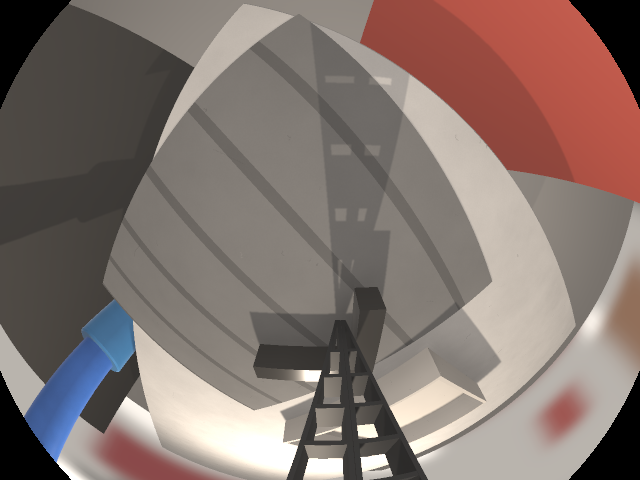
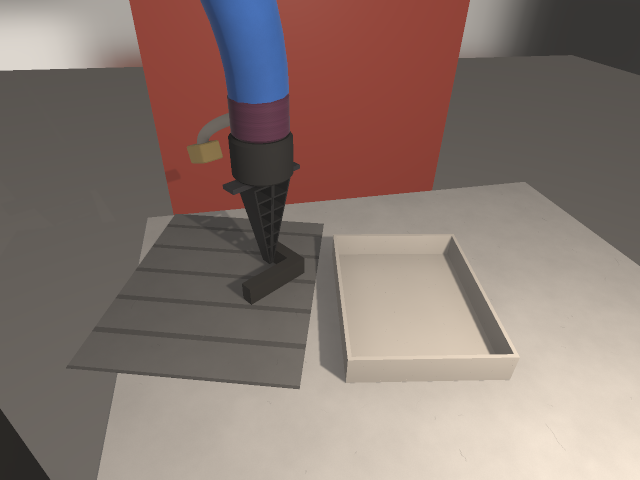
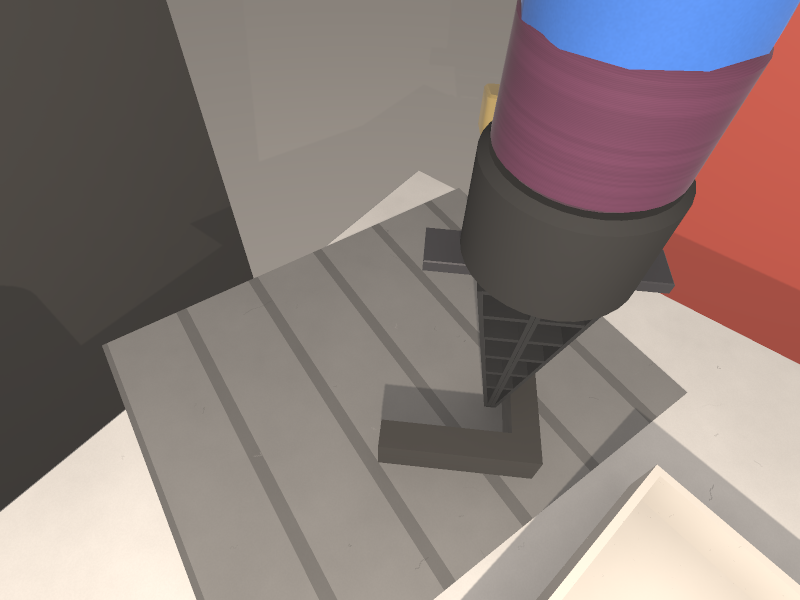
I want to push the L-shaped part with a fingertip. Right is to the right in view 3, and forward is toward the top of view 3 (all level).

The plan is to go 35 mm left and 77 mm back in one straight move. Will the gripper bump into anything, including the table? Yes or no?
Yes
